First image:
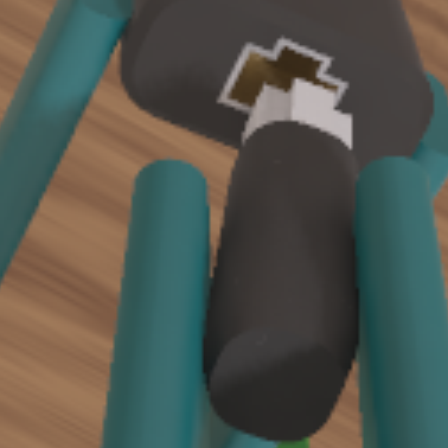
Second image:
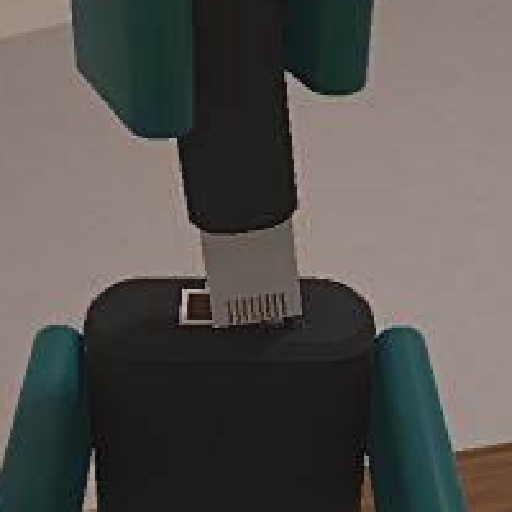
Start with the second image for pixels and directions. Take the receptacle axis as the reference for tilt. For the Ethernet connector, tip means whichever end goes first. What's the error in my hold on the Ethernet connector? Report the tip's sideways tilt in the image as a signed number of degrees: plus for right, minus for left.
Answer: 7°

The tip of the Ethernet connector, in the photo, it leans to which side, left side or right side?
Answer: right

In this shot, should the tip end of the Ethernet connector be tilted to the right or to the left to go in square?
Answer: It should be tilted to the left.

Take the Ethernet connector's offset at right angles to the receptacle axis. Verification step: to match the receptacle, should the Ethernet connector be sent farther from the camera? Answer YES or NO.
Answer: YES

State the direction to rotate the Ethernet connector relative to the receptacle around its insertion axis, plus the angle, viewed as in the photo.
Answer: clockwise, 5°

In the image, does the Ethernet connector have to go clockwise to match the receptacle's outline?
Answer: Yes.

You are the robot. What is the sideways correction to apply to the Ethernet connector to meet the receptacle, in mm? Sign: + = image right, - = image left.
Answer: -3.3 mm
